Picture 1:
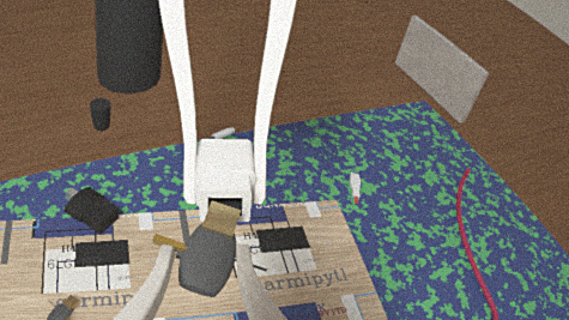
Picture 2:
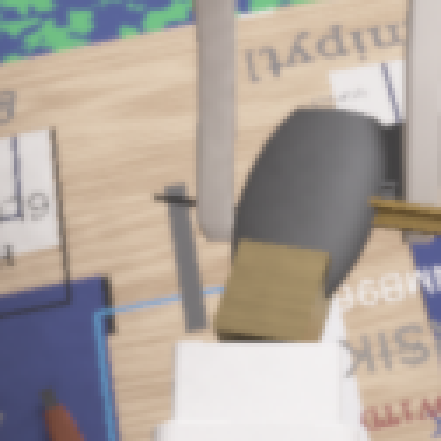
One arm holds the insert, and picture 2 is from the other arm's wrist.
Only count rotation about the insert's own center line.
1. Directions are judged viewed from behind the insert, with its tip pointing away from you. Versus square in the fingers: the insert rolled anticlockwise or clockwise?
clockwise
